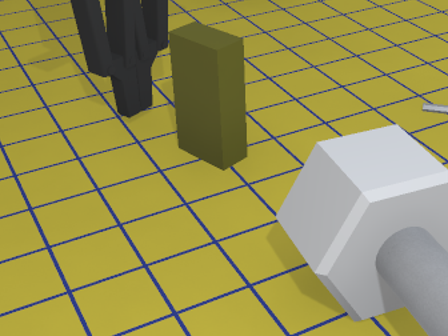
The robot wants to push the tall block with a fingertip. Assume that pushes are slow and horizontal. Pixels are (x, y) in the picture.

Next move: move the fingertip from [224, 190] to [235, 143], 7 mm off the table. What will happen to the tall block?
It slides, and turns counterclockwise by about 50° (seen from above).
